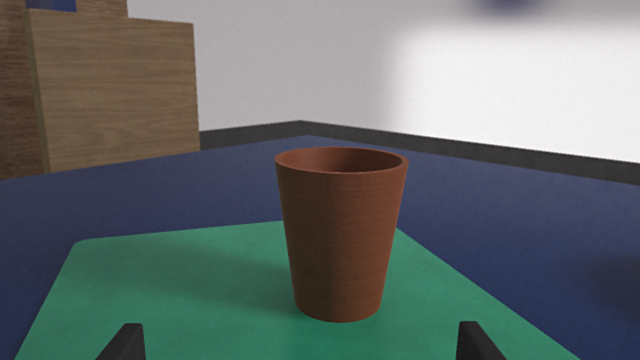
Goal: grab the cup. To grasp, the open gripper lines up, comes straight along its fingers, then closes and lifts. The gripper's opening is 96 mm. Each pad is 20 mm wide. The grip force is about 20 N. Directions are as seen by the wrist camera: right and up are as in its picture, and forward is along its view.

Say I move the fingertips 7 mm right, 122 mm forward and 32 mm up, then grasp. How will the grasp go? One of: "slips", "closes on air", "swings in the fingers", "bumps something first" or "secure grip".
secure grip
